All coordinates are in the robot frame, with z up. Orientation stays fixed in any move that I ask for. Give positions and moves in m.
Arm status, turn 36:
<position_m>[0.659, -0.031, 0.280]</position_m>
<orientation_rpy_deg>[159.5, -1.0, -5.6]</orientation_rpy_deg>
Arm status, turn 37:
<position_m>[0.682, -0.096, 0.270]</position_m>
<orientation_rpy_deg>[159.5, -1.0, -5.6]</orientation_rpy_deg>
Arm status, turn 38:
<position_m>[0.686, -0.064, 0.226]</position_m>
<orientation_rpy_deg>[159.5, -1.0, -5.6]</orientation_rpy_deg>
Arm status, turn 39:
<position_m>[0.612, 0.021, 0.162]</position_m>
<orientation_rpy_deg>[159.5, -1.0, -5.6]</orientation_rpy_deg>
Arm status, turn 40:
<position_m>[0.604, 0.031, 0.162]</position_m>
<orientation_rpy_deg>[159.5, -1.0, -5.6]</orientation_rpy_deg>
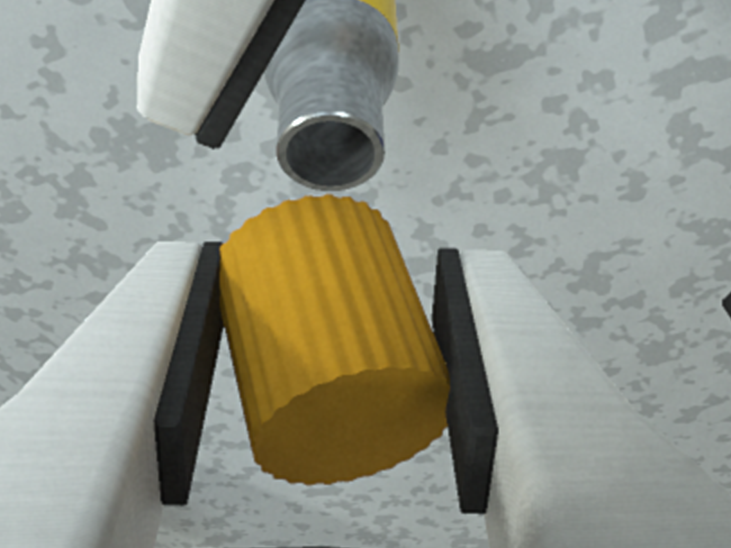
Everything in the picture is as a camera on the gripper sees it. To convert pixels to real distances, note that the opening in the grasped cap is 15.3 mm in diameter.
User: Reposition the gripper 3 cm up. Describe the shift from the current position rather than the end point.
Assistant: [0.000, 0.000, 0.030]
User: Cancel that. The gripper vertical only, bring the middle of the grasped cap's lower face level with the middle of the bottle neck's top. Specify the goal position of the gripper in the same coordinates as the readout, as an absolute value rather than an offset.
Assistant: [0.604, 0.031, 0.141]
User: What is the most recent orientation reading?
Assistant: [159.5, -1.0, -5.6]
